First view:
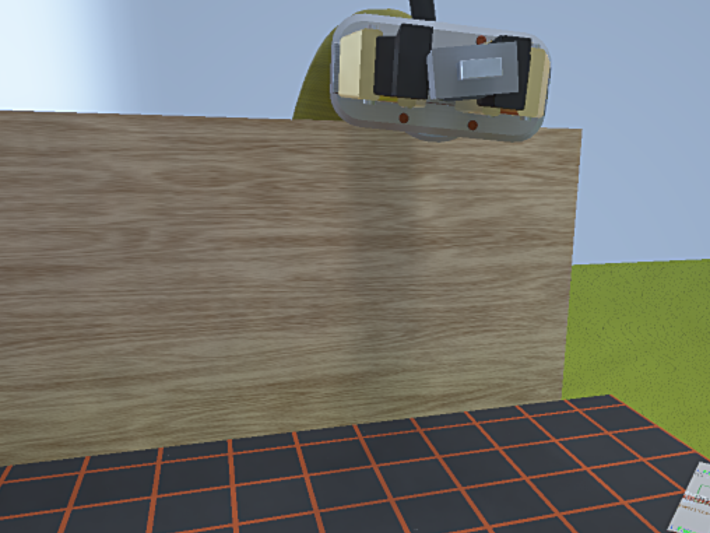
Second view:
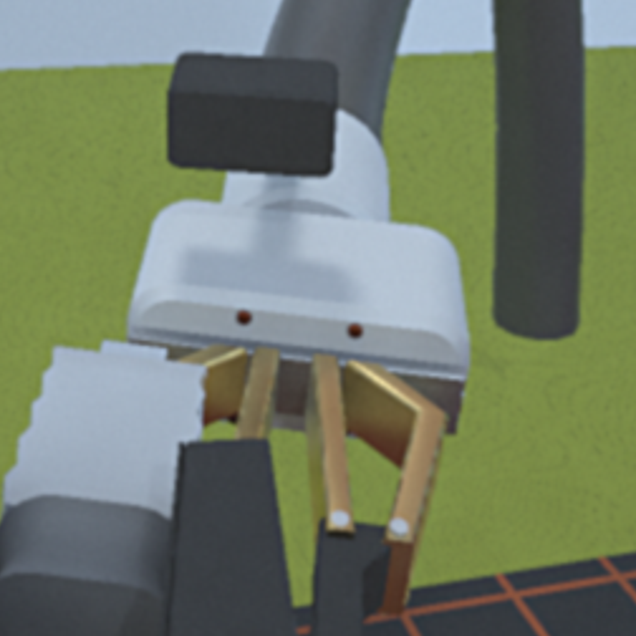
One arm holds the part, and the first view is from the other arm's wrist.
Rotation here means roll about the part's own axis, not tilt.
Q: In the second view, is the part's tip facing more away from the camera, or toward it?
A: Away

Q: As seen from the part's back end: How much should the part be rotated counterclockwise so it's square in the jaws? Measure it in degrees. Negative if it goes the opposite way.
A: 10.3

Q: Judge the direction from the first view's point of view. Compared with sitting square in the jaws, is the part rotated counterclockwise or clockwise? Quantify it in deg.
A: 10.3 deg counterclockwise
